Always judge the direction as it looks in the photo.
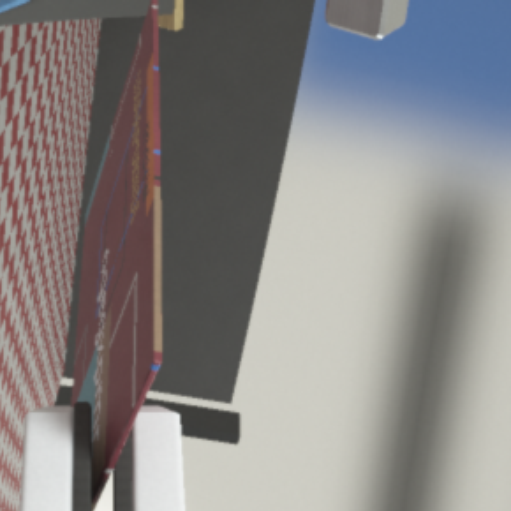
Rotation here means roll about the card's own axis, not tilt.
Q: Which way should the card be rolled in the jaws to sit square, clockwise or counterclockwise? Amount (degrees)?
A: Counterclockwise, 13 degrees

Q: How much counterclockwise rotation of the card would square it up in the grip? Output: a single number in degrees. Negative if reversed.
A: 13
